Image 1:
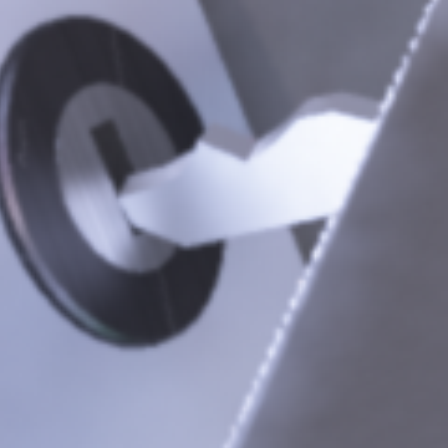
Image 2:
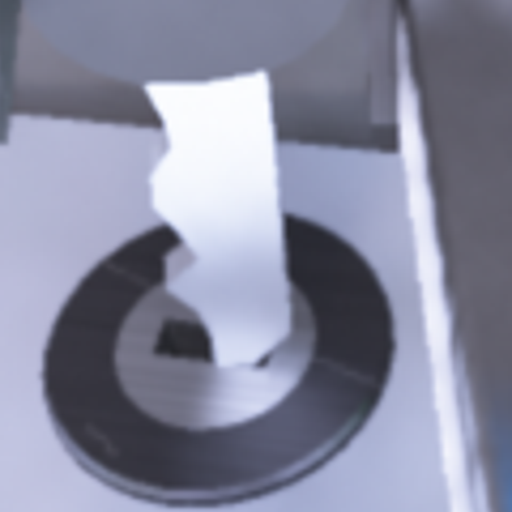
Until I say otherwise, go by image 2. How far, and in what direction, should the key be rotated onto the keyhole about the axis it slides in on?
19 degrees clockwise
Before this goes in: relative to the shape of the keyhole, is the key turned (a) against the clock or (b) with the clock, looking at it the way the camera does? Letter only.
a
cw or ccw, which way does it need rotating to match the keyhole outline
cw
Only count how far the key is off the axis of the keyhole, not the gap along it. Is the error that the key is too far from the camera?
No
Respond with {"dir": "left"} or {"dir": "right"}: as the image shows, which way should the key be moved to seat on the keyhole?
{"dir": "left"}
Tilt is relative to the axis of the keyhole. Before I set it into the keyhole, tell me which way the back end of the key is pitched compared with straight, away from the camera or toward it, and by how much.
Away from the camera by 3°
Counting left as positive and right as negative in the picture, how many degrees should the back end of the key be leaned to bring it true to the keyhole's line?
7°
